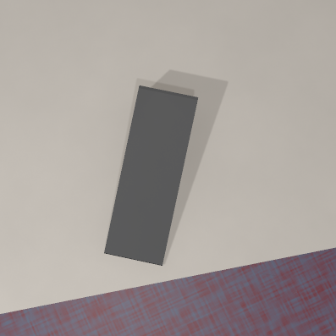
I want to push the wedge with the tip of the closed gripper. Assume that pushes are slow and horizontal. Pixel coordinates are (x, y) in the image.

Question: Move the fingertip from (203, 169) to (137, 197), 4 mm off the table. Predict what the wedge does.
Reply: It slides, and turns clockwise by about 20° (seen from above).
